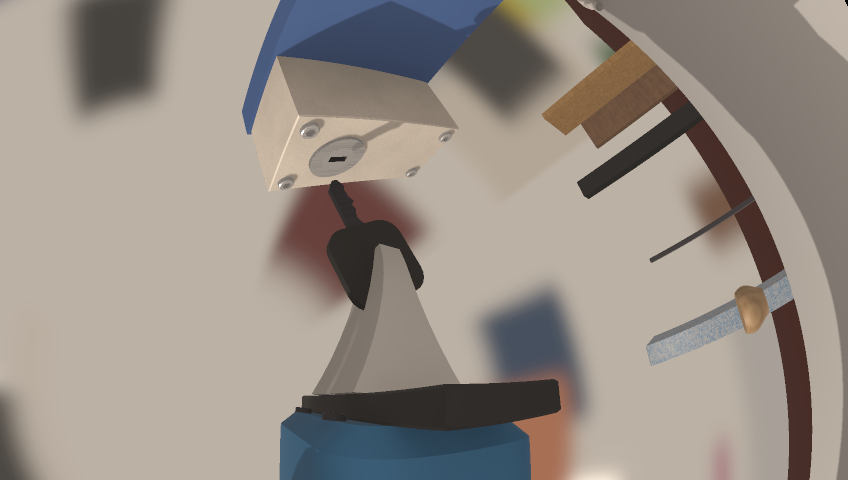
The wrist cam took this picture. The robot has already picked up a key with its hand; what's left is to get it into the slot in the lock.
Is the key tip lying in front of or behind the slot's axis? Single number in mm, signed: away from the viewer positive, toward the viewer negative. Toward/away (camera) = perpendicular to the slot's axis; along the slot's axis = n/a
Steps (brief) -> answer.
Tip at (333, 182), slot at (337, 159)
Gap along the axis ≈ 8.5 mm
Pushed straight in, it lands at (325, 163)
Its miss has a component of 1.4 px toward the viewer
Scale that way ≈ 1.44 px/mm
Offset = 1.4 / 1.44 = 1.0 mm
Answer: -1.0
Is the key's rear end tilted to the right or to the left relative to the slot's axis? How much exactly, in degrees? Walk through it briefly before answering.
Tip at (333, 182)
30 mm back along its center line: (372, 254)
If it were straight, that would be at (368, 258)
The difference has a component of 5.2 px to the right
At about 3.14 px/mm, that's 5.2 / 3.14 = 1.7 mm
Its rear end leans asin(1.7 / 30) = 3° that way, so its tip points to the left
Answer: 3° right
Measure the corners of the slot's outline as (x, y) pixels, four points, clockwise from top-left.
(330, 157), (347, 156), (344, 161), (327, 162)
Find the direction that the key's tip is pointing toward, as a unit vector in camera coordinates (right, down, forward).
[-0.51, -0.83, 0.23]
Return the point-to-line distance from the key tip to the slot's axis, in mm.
4.9
